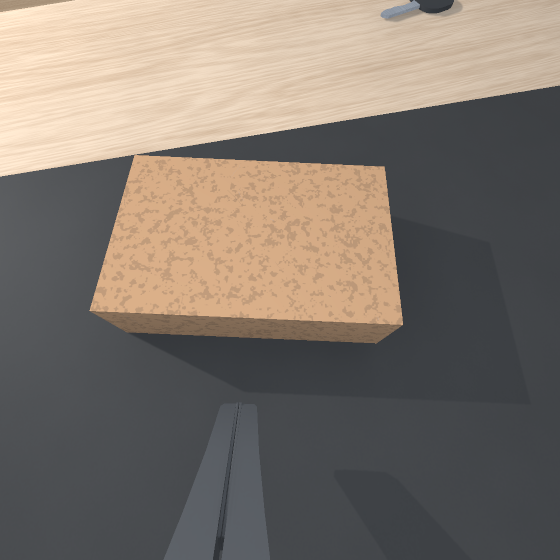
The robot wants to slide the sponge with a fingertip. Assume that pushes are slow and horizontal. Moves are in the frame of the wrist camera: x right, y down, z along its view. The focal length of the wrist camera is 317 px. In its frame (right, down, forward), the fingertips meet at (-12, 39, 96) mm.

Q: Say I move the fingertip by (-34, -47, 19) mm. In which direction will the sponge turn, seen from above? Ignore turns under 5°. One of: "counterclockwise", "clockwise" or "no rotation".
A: clockwise
